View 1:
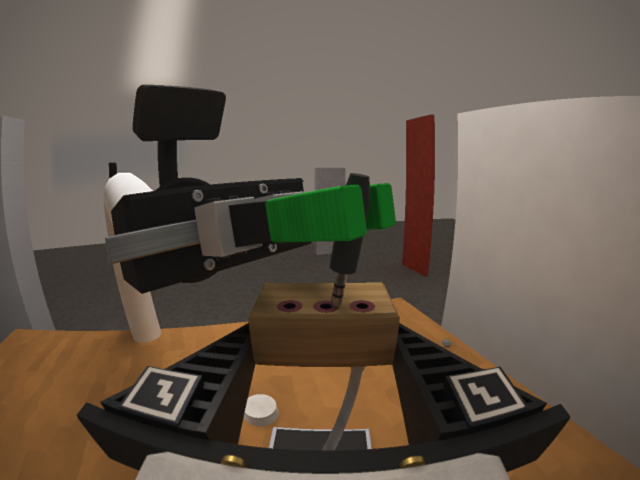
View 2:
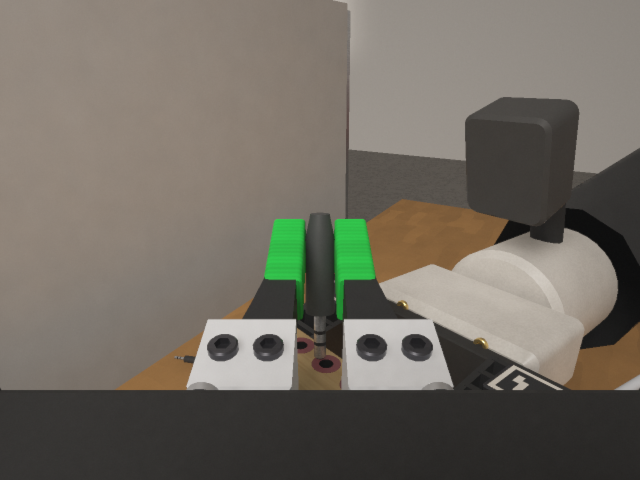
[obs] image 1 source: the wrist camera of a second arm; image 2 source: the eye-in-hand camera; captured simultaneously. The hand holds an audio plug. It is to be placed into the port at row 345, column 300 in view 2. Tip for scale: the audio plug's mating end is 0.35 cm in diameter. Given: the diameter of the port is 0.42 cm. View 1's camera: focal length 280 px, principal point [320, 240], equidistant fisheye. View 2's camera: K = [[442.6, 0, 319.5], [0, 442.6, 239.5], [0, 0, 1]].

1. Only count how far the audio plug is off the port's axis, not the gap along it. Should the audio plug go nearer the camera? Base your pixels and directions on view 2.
No
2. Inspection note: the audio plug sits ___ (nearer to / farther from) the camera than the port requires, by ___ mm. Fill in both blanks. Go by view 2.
Nearer to, 6.8 mm
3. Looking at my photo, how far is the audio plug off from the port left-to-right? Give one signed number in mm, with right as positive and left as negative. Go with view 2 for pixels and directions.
+5.7 mm
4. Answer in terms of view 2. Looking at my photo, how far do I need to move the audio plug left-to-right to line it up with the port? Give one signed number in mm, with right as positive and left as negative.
-5.7 mm
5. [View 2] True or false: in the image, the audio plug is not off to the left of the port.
True
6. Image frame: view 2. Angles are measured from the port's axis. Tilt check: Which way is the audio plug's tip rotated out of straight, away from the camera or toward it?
The tip is rotated 11° toward the camera.
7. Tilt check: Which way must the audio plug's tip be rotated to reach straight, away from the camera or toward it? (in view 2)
The tip must be rotated 11° away from the camera.
